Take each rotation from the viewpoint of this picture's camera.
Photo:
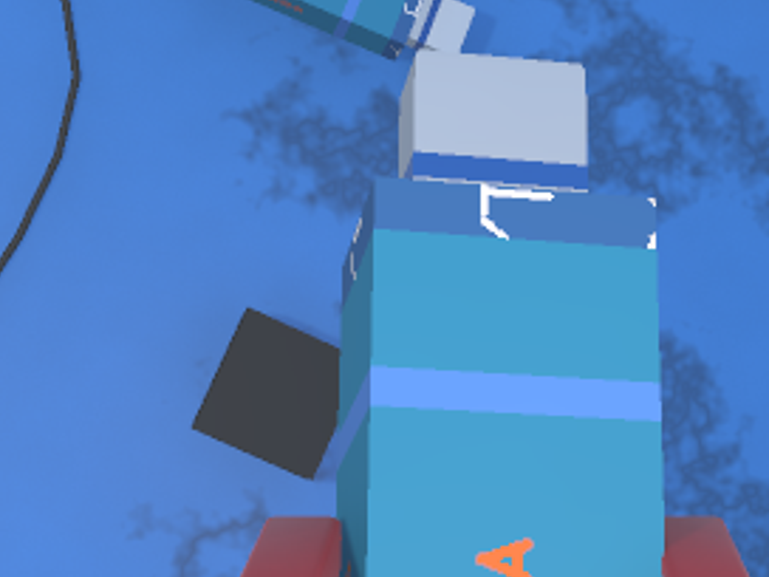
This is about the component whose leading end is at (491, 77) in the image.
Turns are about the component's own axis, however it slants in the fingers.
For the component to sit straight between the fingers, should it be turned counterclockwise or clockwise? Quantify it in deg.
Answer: Counterclockwise, 11 degrees
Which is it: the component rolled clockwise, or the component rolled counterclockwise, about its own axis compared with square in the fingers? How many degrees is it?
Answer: Clockwise, 11 degrees
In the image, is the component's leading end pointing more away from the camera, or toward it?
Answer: Away
